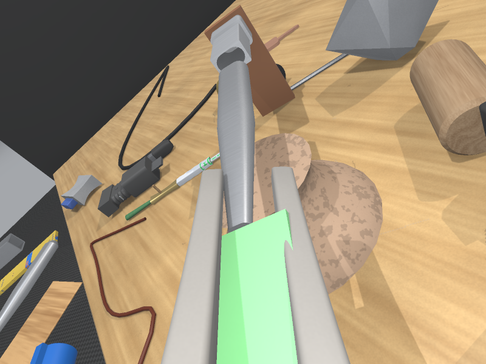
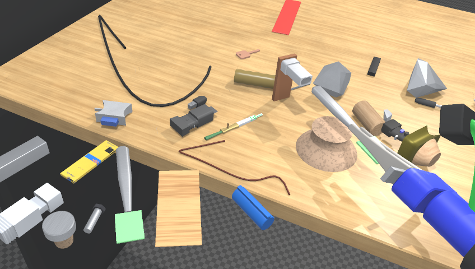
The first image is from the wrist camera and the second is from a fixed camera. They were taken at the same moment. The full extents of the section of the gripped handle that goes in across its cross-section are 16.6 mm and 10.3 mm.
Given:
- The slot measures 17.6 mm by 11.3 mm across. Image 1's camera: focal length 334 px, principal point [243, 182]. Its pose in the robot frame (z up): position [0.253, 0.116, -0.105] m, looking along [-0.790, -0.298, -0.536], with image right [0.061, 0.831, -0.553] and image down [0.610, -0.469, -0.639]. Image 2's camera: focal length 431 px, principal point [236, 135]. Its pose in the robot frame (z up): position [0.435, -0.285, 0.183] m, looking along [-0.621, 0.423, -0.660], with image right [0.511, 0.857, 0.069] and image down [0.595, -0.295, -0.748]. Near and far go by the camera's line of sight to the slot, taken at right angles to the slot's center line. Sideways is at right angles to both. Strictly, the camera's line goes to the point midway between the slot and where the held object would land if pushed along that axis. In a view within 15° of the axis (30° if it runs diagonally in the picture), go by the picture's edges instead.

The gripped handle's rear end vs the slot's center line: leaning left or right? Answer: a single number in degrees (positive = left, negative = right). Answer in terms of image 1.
-1

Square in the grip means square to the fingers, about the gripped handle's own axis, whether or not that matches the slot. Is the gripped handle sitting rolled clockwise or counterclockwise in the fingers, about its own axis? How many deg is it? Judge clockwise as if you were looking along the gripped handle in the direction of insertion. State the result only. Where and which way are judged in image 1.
29° counterclockwise

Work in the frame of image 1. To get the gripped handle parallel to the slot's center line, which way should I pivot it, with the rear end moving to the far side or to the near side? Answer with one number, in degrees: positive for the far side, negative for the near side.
-2

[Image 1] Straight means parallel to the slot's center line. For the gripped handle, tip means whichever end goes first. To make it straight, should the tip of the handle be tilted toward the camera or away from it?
The tip should be tilted 2° away from the camera.

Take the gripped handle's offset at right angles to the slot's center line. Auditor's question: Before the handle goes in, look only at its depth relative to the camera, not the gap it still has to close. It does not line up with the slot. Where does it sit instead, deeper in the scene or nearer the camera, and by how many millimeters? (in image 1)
Nearer the camera, 1.2 mm

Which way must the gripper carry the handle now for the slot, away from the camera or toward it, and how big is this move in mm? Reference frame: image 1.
Away from the camera, 1.2 mm.

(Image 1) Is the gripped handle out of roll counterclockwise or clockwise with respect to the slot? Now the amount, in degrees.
2° clockwise
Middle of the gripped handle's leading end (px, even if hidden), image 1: [233, 70]
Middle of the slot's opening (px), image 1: [230, 59]
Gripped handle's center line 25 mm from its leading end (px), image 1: [234, 92]
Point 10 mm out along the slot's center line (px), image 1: [230, 66]
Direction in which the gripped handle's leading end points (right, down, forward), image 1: [-0.04, -0.66, 0.75]
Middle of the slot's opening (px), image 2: [305, 81]
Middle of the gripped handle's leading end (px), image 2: [314, 88]
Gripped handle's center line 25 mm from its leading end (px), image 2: [325, 98]
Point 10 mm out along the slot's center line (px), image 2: [309, 84]
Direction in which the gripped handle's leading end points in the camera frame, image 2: [-0.46, -0.64, 0.61]
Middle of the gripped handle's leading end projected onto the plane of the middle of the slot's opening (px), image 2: [307, 80]
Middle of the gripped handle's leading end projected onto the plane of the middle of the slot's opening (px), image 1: [233, 58]

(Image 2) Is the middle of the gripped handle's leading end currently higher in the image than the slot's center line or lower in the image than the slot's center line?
Higher
